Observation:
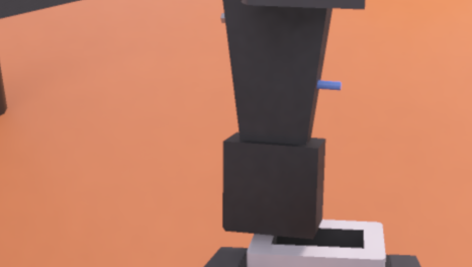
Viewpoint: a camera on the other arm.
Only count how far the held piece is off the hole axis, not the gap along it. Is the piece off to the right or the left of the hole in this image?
The left
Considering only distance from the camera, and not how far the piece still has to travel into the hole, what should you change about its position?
Move it farther from the camera
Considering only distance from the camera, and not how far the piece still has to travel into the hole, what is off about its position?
It is too close to the camera
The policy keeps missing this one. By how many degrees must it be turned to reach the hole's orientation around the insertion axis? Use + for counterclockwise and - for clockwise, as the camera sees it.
6.4°
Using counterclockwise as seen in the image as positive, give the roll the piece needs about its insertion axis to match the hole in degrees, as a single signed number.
6.4
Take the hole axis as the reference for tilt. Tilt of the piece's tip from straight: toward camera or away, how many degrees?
Toward, 3.1°
